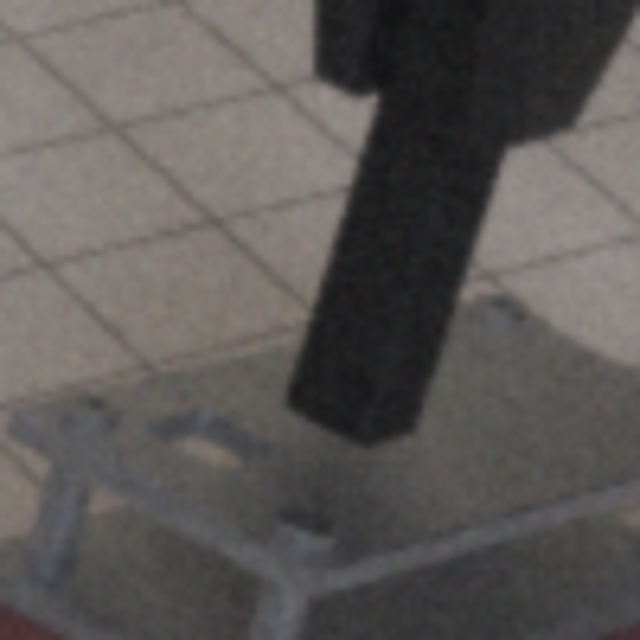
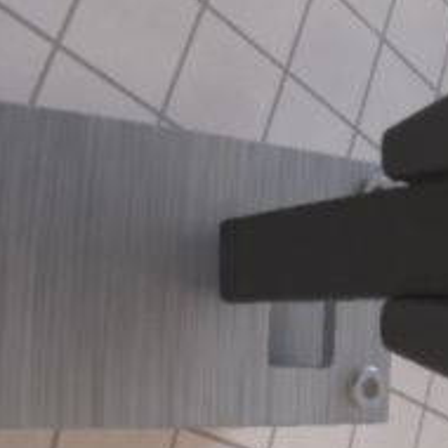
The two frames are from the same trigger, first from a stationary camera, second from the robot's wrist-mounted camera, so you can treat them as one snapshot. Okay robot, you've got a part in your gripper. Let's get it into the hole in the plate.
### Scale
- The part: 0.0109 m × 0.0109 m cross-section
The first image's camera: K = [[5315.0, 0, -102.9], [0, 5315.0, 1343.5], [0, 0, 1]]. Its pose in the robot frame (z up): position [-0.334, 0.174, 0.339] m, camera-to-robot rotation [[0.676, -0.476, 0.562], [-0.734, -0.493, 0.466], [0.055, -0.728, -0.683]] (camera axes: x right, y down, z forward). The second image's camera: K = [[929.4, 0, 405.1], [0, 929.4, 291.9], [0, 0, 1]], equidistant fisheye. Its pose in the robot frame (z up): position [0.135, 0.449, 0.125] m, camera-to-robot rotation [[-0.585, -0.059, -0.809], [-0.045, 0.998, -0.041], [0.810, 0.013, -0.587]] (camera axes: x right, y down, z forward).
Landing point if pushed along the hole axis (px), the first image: (338, 456)
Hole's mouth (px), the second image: (302, 328)
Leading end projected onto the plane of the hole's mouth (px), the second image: (239, 262)
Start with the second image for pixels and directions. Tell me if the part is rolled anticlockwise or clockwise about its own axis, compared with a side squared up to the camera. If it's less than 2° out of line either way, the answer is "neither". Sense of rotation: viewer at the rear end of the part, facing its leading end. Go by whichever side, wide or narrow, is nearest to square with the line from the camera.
Clockwise
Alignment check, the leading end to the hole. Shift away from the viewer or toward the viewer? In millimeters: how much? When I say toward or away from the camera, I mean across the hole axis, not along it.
10.2 mm away
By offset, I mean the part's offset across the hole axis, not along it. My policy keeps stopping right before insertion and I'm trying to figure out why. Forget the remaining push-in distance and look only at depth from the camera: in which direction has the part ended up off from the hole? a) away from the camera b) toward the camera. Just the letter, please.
b
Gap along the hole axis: 4.3 mm
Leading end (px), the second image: (255, 261)
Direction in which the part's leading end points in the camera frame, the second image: [-0.64, 0.03, 0.77]
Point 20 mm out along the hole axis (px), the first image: (265, 256)
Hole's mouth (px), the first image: (214, 438)
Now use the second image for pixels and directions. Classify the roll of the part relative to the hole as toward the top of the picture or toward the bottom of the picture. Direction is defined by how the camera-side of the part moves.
Down
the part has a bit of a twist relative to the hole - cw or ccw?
ccw
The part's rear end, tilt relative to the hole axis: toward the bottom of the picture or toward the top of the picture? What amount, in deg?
1.4° up
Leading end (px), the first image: (349, 417)
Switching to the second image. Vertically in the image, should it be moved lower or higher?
Lower
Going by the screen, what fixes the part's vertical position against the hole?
Bring it lower
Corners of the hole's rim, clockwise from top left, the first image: (139, 424), (205, 407), (288, 452), (223, 470)
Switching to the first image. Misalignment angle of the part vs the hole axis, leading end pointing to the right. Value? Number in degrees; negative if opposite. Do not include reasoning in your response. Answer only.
-1.2
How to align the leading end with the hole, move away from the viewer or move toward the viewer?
Toward
